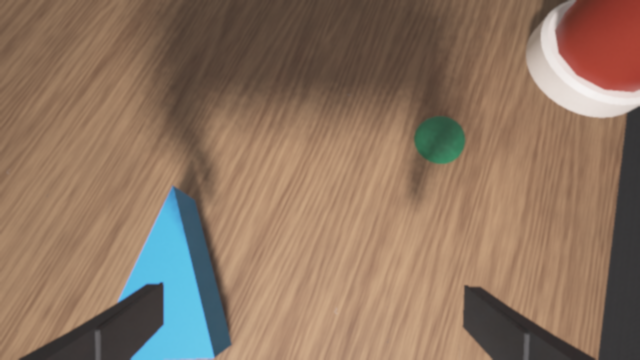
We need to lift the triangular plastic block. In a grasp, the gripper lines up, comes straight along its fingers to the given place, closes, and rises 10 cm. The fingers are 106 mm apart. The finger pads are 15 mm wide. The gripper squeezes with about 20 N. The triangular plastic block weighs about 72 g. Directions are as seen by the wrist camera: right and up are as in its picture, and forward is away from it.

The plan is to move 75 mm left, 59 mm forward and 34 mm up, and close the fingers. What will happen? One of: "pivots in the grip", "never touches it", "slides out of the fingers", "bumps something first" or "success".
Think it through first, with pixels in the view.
Open fingertips: (76, 197) and (275, 199)
Their height above the table: 33 mm
Way in: clear.
The fingers overlap it by 4 mm from their tips.
Width at the pads: 9 mm
Once gripped, the pads press on it about 20° from head-on.
Weight: about 72 g
Center of mass: (174, 294)
The pads can hold that.
Answer: success

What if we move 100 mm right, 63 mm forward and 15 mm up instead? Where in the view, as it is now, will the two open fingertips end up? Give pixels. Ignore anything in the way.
(402, 232) and (593, 234)

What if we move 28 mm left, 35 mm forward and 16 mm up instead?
(139, 240) and (368, 242)

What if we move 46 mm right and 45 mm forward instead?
(301, 268) and (514, 270)

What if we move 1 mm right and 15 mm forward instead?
(185, 288) and (449, 291)
